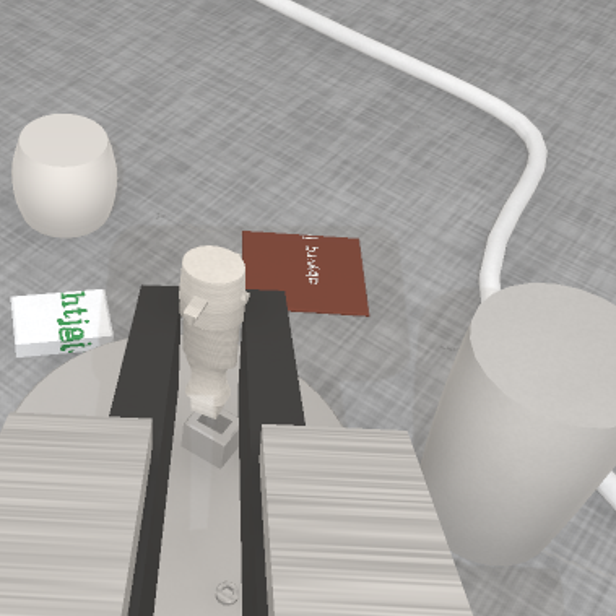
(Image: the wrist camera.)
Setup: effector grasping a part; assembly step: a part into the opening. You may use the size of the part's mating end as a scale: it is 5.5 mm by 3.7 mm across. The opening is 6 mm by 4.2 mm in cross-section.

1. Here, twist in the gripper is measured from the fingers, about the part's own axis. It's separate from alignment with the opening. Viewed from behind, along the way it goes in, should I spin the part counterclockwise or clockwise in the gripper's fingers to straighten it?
counterclockwise
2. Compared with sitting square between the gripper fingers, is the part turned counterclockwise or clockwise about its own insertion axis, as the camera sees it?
Clockwise
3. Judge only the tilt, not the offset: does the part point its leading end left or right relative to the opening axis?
Right
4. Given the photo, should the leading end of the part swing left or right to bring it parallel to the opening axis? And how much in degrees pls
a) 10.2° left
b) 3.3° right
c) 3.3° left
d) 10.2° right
c
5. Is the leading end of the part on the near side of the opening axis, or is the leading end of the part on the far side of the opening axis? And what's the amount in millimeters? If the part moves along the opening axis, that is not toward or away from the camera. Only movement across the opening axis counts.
Near side, 1.7 mm
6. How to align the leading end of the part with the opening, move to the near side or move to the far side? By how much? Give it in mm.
Far side, 1.7 mm
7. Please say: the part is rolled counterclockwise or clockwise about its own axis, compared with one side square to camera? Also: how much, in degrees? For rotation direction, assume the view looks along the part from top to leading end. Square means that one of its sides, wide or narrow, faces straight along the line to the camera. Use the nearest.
Clockwise, 22.6°
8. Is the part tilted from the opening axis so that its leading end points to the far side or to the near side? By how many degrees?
Near side, 0.3°
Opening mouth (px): (214, 421)
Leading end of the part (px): (207, 408)
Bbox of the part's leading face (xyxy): [190, 397, 223, 419]
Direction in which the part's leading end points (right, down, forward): [0.00, 0.66, 0.75]
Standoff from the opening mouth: 5.8 mm
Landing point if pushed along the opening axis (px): (204, 426)
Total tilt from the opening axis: 3.3°
